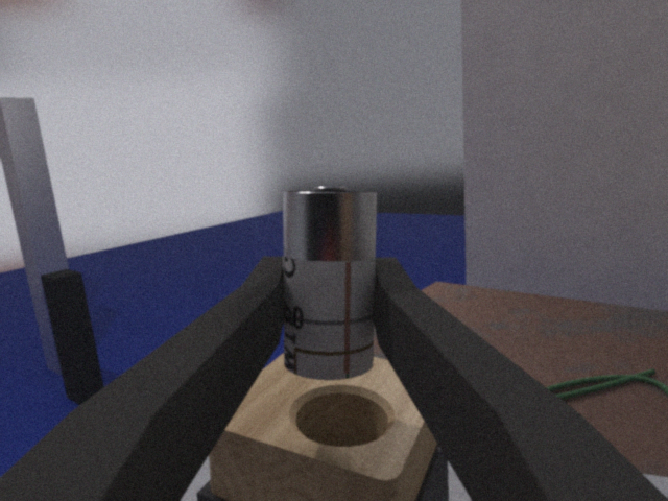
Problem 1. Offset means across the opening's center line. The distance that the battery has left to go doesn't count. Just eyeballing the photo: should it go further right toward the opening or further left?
It should go further right.

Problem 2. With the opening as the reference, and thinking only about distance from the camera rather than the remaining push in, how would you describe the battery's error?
Closer to the camera than the target

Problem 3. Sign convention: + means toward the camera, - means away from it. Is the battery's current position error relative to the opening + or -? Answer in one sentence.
The error is +.

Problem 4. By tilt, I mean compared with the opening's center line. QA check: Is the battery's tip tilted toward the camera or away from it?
The tip is tilted 8° toward the camera.

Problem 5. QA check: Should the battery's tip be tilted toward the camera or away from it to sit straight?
The tip should be tilted 8° away from the camera.
